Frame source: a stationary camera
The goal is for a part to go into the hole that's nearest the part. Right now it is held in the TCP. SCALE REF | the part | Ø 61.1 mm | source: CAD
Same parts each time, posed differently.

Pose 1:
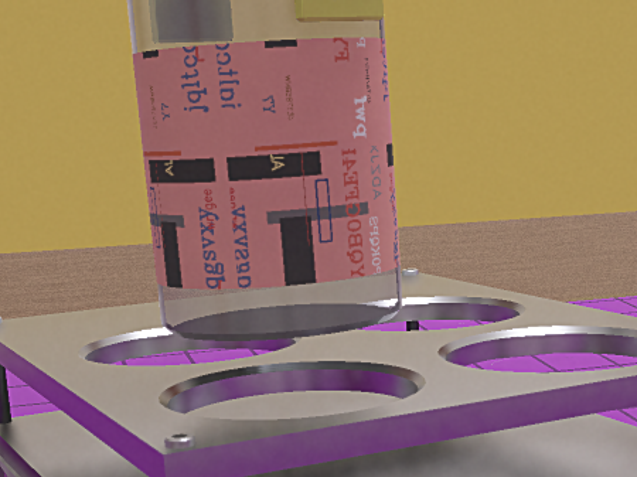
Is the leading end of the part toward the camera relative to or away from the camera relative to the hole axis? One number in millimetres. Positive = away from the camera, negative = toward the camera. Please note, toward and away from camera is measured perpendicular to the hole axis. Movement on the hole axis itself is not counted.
6
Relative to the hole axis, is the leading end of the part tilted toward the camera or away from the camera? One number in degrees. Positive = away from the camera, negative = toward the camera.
-1
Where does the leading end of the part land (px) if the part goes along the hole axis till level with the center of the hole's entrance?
[288, 383]

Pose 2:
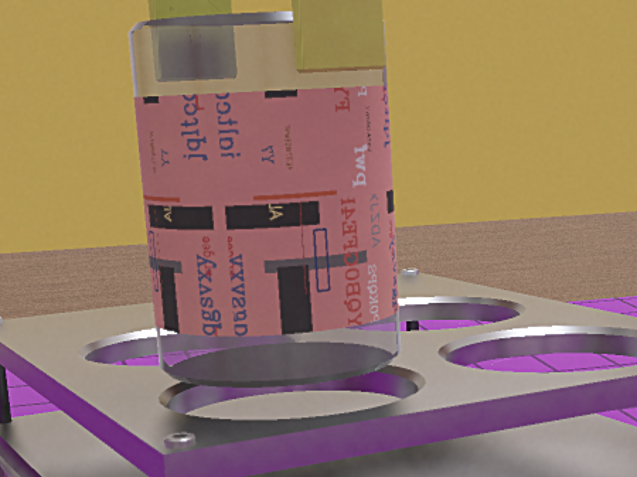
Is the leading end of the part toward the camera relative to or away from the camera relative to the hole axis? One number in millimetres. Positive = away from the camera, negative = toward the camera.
3
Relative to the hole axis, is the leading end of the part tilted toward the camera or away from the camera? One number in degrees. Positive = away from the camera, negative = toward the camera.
0
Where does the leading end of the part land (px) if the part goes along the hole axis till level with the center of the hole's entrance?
[283, 385]

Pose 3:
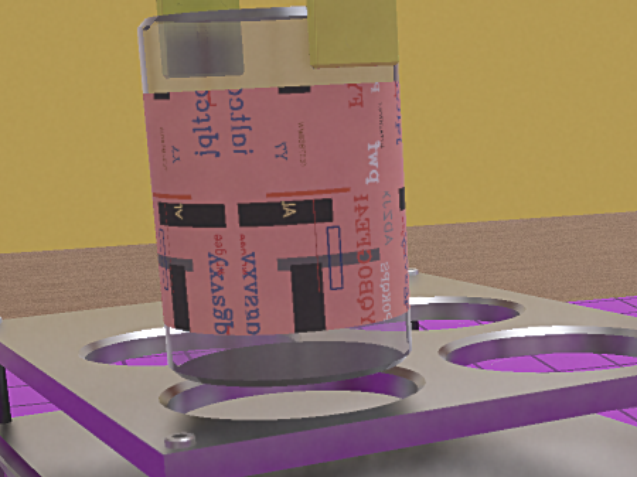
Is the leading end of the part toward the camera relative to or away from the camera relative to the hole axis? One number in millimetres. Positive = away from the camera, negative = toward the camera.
0
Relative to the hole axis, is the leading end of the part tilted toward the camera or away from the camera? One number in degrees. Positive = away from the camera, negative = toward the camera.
0
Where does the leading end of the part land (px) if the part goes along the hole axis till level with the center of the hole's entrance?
[293, 387]

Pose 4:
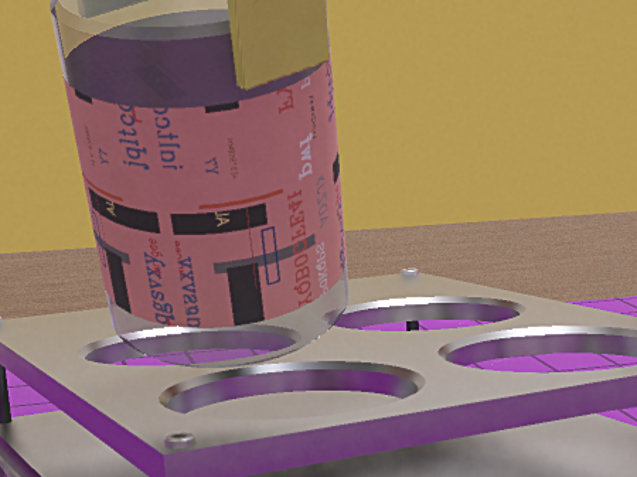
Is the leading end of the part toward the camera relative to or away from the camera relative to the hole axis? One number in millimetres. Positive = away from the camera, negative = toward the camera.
14
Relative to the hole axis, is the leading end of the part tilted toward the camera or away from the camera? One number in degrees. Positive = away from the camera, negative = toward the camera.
22
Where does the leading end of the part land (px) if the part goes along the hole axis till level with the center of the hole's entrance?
[237, 380]

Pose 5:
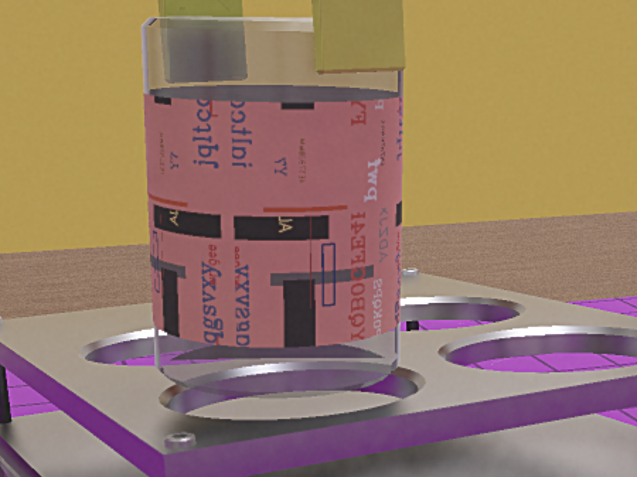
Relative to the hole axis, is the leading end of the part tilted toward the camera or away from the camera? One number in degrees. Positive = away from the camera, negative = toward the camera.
4
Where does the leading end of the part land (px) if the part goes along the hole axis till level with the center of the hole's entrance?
[280, 388]

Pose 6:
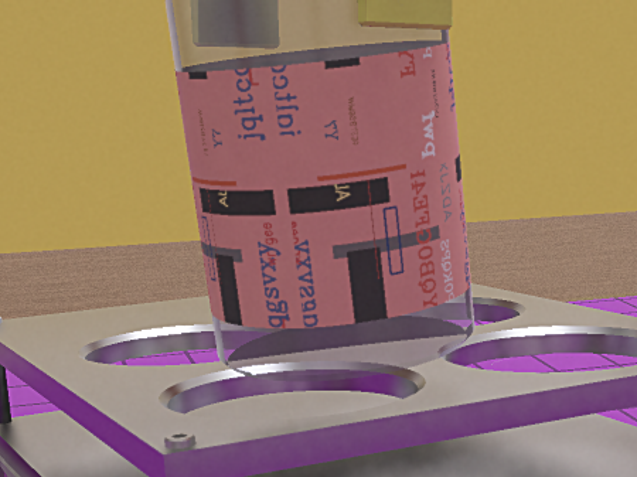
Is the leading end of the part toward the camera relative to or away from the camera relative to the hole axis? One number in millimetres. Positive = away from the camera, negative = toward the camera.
-19
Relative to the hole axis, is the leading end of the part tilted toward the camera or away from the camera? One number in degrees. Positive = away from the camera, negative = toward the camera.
4
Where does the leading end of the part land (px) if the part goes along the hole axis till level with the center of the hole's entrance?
[350, 400]

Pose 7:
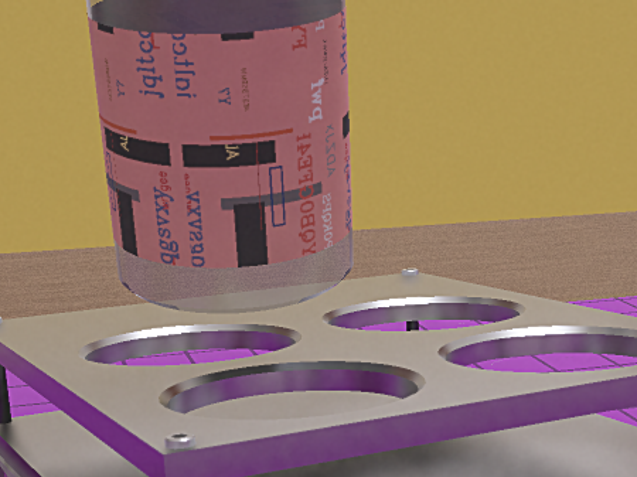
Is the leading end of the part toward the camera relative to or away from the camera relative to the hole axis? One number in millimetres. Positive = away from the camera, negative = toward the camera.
21
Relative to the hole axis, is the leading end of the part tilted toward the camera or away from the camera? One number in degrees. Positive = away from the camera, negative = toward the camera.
14
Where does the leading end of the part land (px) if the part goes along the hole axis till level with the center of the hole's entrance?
[245, 374]

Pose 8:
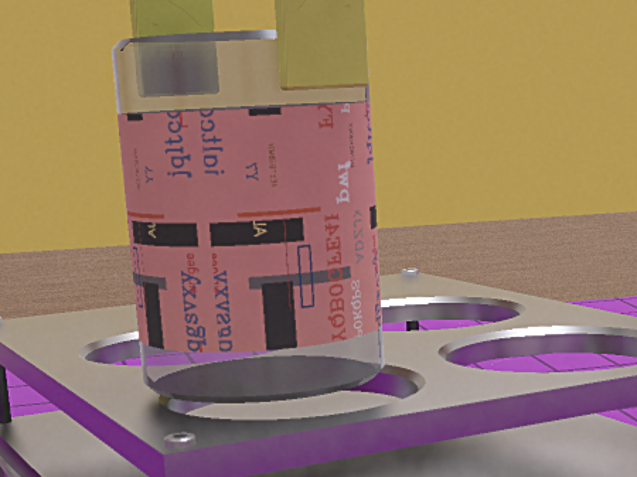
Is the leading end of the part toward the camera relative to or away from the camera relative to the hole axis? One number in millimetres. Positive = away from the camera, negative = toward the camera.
4
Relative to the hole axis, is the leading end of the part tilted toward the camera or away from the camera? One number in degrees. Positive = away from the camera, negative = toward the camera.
0
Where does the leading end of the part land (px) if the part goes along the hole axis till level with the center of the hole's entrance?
[265, 385]
